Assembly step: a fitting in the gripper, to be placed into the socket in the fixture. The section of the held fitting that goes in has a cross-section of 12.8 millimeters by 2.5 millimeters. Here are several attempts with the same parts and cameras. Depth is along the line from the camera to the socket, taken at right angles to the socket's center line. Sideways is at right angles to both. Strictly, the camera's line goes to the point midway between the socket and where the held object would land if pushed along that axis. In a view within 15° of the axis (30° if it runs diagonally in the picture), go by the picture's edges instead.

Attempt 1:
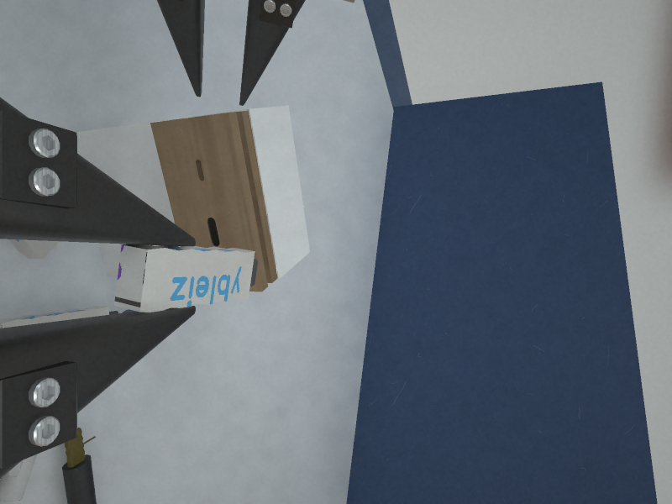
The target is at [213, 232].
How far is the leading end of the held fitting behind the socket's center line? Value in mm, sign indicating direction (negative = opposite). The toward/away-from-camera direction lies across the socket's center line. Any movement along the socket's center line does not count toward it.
-17
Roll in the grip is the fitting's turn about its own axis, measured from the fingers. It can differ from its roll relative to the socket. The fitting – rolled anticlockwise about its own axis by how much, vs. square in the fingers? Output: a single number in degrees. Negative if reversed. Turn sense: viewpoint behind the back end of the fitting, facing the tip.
-9
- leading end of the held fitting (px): [254, 272]
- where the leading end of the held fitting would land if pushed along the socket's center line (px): [267, 262]
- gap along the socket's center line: 14 mm

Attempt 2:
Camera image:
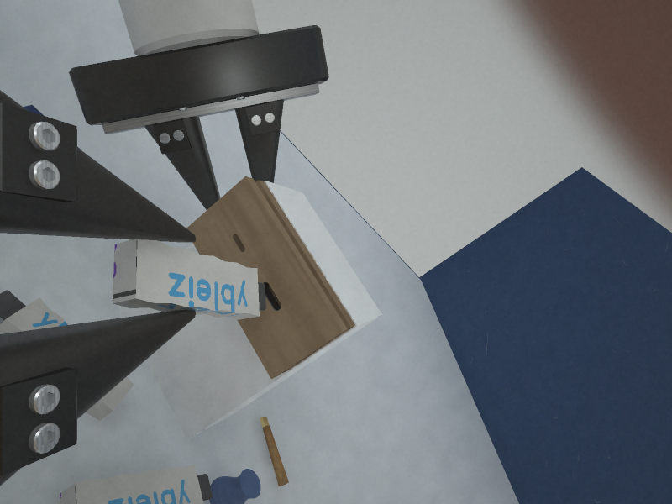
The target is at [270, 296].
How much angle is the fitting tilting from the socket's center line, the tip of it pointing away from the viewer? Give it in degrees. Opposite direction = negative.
-5
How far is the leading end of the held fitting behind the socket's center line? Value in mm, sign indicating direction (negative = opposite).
+1
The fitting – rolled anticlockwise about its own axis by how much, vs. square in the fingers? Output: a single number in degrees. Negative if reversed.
+11
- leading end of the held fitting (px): [263, 296]
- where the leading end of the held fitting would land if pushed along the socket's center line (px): [269, 296]
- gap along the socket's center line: 6 mm

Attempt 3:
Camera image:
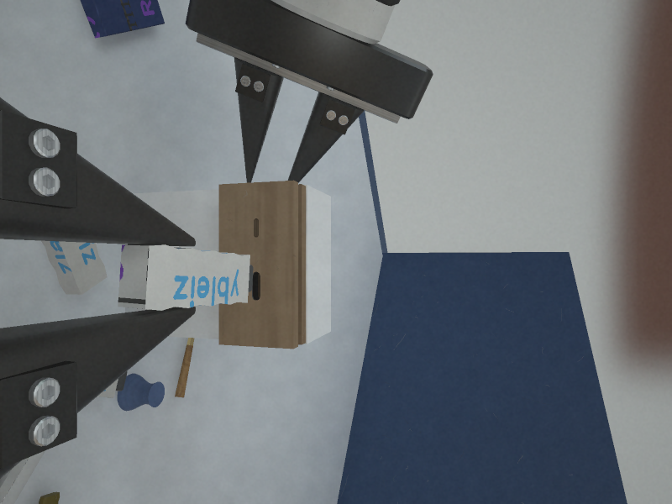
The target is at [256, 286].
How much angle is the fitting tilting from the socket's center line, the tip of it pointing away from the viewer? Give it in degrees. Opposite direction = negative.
-2
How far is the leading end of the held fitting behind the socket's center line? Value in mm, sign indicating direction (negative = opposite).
-11
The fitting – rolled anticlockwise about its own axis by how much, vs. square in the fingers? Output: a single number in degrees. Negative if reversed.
-2
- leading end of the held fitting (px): [250, 278]
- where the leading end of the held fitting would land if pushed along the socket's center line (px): [273, 276]
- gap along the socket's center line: 26 mm
